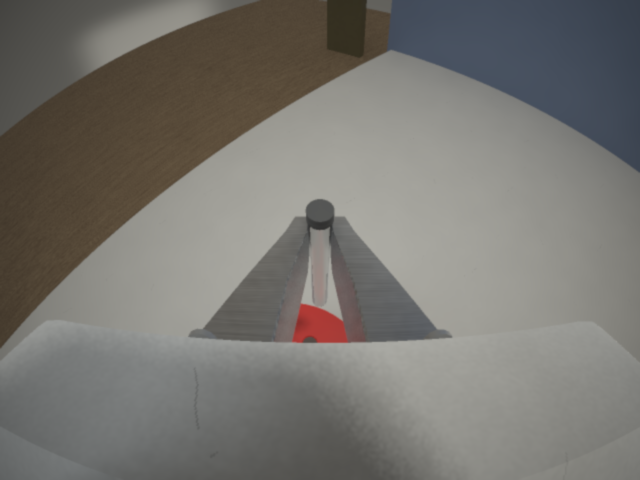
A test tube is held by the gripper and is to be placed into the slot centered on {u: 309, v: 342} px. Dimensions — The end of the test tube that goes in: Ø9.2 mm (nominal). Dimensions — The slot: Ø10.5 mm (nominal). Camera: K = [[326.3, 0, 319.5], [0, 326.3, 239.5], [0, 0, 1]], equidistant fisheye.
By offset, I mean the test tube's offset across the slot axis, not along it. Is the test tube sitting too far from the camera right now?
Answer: Yes
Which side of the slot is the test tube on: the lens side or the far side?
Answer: the far side
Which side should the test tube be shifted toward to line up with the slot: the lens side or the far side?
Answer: the lens side
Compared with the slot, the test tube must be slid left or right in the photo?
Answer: Left
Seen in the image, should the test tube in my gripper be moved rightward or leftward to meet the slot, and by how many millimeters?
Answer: Leftward, 8.6 mm
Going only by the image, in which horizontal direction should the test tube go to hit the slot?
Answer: Leftward
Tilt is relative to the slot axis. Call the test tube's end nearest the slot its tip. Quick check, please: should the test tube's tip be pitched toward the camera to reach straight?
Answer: Yes
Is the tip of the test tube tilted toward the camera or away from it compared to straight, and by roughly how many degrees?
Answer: Away from the camera, 4°
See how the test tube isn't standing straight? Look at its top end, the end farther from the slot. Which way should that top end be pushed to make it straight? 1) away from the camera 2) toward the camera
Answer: 1
